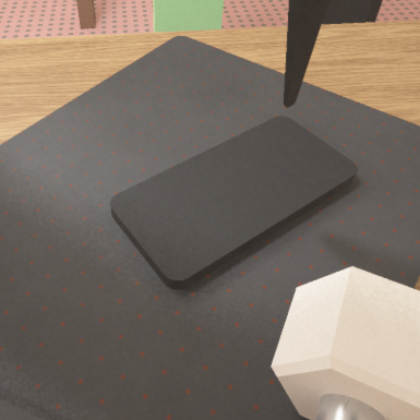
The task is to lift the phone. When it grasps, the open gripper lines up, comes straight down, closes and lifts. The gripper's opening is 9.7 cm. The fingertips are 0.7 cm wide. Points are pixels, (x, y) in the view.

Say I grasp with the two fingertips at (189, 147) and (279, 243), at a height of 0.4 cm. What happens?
It's held firmly, and lifts cleanly.
